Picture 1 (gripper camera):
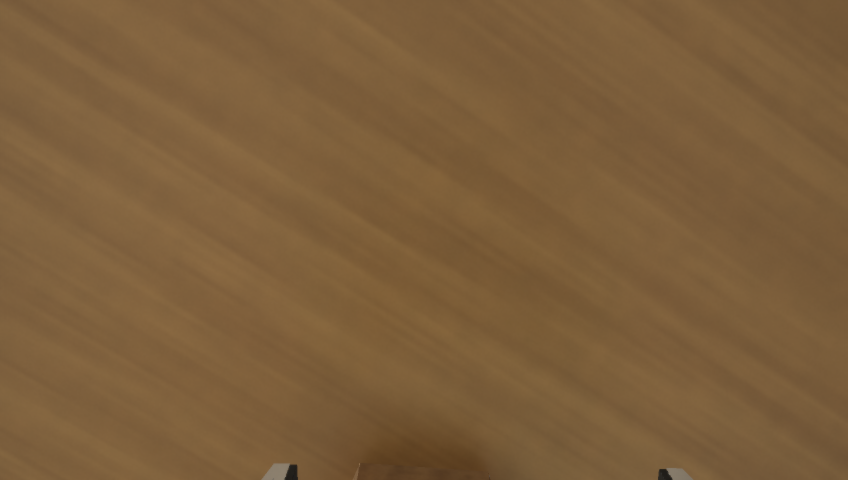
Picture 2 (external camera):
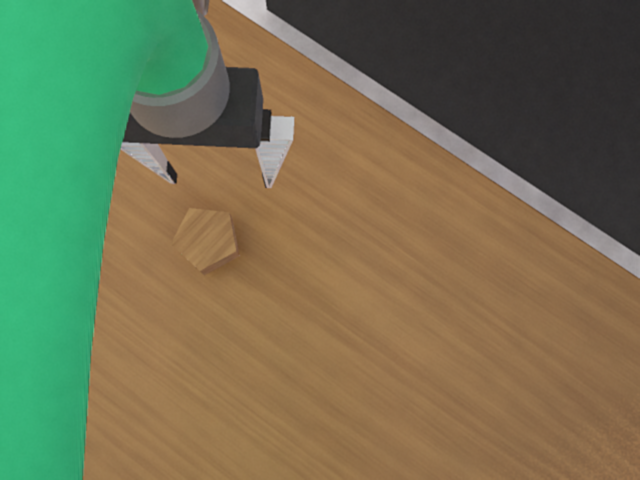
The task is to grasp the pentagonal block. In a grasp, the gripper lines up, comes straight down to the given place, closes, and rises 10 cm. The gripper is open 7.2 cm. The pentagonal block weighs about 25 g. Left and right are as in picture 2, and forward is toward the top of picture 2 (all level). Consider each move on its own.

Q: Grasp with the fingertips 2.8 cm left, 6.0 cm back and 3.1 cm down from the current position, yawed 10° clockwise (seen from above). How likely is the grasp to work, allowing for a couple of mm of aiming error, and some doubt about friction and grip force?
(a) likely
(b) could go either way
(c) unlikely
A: c

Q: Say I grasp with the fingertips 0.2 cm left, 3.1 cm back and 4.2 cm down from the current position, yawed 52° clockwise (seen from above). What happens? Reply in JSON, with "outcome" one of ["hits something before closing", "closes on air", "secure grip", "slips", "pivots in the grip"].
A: {"outcome": "hits something before closing"}

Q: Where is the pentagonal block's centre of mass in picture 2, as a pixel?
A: (207, 239)

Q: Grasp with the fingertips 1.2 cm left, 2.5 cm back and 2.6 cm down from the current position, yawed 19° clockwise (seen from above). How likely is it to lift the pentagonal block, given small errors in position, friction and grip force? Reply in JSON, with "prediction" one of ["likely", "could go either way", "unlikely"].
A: {"prediction": "likely"}

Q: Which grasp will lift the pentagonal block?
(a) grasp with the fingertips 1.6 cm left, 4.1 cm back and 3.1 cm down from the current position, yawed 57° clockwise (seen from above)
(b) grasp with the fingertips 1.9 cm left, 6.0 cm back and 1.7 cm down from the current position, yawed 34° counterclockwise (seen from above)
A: (a)

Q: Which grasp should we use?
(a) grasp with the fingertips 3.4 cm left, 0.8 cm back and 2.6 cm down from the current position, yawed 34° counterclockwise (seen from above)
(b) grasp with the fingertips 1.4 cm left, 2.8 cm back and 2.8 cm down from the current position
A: (b)

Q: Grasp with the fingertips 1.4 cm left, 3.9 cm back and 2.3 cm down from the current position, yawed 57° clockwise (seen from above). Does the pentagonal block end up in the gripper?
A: Yes.

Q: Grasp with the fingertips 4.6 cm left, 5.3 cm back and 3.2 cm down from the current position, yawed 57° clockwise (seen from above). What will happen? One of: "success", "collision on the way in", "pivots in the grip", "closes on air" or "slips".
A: closes on air

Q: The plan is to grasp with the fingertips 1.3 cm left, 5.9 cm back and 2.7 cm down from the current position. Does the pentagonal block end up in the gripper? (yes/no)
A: no

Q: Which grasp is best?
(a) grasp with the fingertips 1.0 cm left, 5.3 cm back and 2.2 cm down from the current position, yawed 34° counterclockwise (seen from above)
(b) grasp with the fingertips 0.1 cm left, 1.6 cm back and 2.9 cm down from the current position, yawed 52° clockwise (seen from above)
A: (a)

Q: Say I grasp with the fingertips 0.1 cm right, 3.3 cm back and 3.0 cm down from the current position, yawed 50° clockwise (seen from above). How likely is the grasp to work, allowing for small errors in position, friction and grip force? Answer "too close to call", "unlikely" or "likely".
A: too close to call
